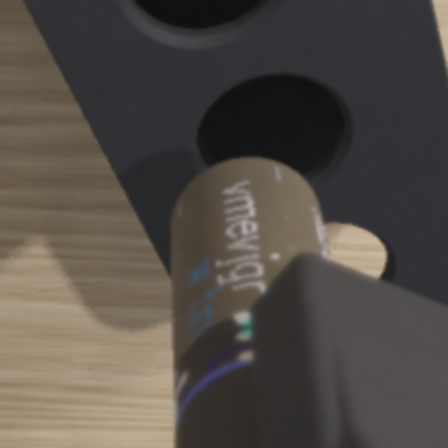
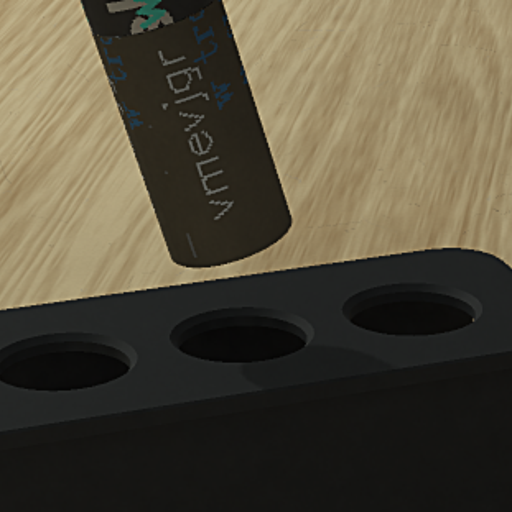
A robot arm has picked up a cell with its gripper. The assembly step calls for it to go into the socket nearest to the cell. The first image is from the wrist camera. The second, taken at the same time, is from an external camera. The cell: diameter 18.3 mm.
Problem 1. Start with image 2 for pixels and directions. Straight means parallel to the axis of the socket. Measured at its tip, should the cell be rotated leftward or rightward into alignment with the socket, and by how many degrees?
Leftward, 15.0°

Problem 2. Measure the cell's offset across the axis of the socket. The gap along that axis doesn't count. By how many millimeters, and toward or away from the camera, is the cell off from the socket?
4.7 mm toward the camera.

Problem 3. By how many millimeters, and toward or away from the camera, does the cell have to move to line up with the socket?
4.7 mm away from the camera.

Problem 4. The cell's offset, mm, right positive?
-0.8 mm

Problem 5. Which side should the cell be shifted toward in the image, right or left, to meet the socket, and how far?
Right, 0.8 mm
